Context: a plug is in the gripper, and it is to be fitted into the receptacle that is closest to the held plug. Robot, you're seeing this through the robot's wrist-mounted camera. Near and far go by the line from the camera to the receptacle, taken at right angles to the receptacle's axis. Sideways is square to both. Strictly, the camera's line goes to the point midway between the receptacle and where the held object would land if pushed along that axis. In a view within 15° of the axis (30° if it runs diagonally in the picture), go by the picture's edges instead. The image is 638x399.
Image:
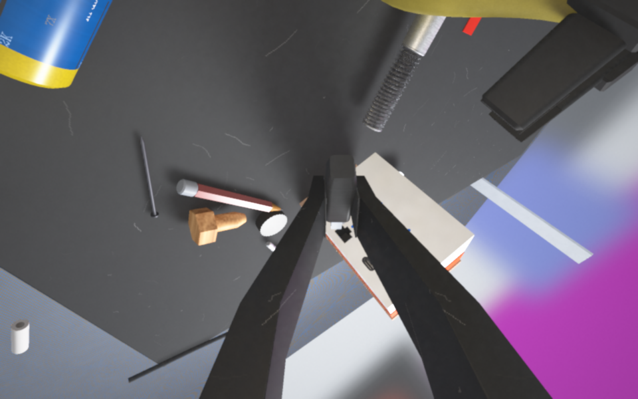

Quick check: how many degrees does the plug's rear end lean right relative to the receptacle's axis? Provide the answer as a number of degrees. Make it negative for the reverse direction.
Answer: 16

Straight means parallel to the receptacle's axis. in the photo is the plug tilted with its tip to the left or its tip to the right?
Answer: left

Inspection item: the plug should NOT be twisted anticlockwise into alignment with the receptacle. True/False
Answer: False

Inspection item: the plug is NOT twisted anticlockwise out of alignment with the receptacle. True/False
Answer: True

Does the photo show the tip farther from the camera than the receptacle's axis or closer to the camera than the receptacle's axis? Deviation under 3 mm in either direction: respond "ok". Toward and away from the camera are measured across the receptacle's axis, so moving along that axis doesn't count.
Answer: ok
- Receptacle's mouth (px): (343, 234)
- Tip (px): (335, 220)
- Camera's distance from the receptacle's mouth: 19.5 cm
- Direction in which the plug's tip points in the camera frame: [0.00, 0.52, 0.85]
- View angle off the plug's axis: 27°
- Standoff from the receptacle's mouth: 23.0 mm
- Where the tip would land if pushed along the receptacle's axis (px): (342, 233)
